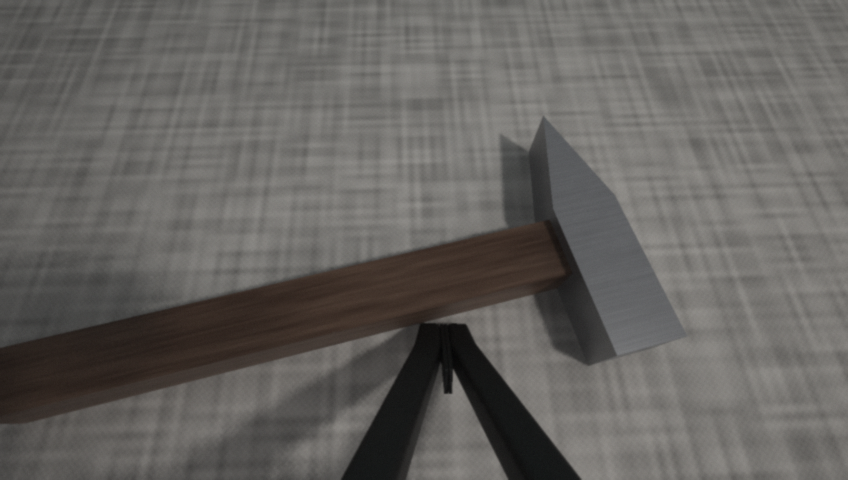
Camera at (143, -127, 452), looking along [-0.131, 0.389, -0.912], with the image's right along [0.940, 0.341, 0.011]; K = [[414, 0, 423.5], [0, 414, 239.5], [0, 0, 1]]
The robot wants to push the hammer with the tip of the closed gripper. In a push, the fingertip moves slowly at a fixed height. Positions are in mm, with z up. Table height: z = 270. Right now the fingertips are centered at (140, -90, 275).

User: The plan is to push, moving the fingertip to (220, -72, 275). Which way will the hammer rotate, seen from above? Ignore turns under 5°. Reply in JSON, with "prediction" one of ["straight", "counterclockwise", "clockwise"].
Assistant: {"prediction": "counterclockwise"}

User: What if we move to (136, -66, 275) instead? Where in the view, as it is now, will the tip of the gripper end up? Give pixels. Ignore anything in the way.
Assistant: (451, 280)
